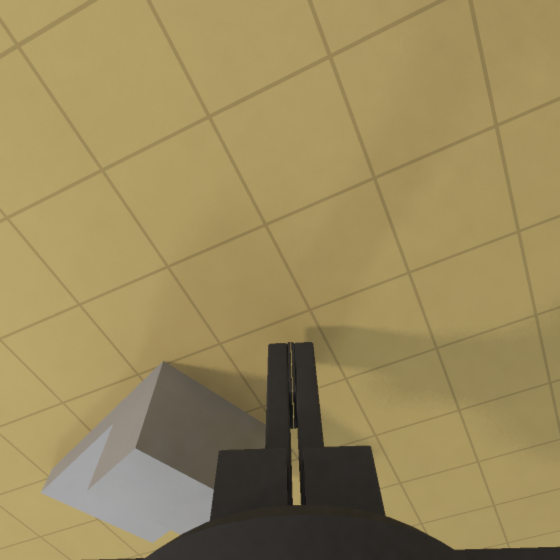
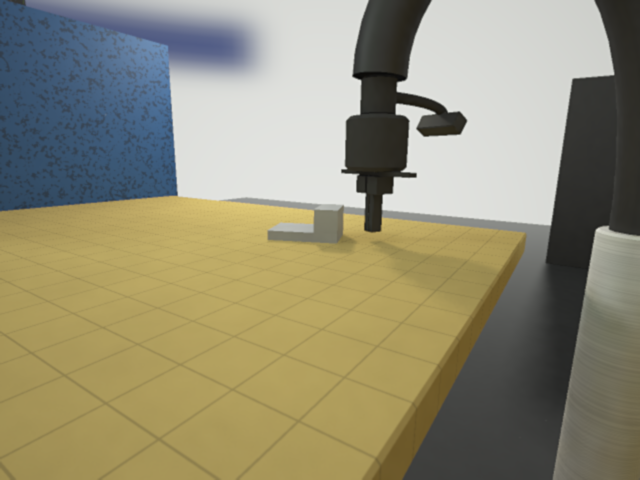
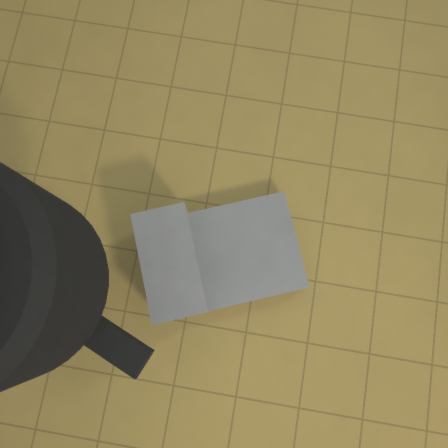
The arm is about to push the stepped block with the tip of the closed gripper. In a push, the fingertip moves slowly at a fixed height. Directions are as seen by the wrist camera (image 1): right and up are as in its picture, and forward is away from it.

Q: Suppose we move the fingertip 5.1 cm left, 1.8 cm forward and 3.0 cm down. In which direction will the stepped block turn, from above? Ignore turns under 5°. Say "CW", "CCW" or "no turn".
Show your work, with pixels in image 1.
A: The push goes from (291, 359) to (161, 427).
In image 1, it goes mostly left.
The center of mass is at (170, 465). Projected to the push's height, it's at (172, 458).
The push's line passes above the center of mass.
Pushing left, above the center of mass, turns it counterclockwise.
Answer: CCW

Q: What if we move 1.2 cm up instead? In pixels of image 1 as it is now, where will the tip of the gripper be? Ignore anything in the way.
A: (291, 327)
